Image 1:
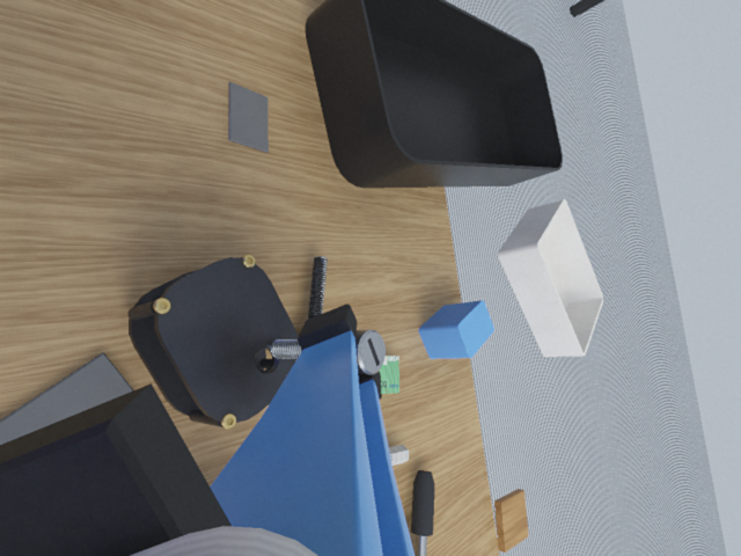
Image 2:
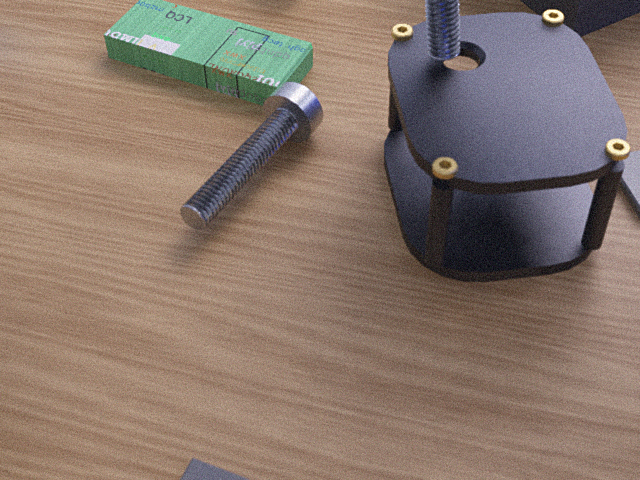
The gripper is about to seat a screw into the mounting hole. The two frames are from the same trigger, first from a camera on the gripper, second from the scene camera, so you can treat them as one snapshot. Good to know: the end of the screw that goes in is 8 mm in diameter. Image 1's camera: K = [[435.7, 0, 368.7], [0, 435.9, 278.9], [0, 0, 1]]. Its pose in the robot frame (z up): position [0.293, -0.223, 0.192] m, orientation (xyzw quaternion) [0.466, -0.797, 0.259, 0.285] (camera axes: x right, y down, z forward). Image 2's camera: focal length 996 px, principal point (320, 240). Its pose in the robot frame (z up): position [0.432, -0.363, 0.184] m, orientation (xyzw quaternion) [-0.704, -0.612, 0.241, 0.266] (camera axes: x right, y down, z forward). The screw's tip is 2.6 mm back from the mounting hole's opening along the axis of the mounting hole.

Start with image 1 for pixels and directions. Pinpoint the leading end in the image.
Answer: (278, 348)
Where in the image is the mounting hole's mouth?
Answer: (267, 359)
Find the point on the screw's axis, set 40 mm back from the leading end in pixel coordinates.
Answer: (352, 351)
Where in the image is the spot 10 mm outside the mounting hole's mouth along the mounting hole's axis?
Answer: (280, 358)
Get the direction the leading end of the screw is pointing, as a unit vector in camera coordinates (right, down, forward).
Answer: [-0.78, 0.07, 0.62]
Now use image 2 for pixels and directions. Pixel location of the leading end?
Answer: (443, 52)
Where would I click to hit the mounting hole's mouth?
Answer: (461, 55)
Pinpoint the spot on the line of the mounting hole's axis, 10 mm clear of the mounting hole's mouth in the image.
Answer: (465, 21)
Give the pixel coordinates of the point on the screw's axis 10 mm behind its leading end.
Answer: (442, 15)
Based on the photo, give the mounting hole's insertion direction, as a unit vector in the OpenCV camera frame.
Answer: [0.01, 0.67, 0.74]
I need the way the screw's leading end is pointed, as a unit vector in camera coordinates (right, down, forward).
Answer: [0.11, 0.74, 0.66]
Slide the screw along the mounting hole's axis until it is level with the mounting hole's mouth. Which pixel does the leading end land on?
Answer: (442, 61)
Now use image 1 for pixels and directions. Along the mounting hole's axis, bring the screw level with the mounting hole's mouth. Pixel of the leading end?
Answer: (274, 349)
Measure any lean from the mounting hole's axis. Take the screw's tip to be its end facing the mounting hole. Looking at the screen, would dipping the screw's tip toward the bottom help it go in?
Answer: Yes
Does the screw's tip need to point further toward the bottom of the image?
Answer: Yes
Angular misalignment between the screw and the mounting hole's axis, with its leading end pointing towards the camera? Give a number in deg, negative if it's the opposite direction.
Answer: 7
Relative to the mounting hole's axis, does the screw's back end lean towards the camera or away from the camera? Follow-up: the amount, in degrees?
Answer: Away, 7°
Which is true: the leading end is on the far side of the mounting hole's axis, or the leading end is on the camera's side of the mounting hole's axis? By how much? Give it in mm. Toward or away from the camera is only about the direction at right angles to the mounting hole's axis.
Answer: Far side, 4 mm
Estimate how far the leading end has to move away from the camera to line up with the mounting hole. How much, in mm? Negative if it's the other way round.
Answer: -4
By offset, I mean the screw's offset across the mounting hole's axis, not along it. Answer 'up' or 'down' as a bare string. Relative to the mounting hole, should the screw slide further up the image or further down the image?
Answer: down
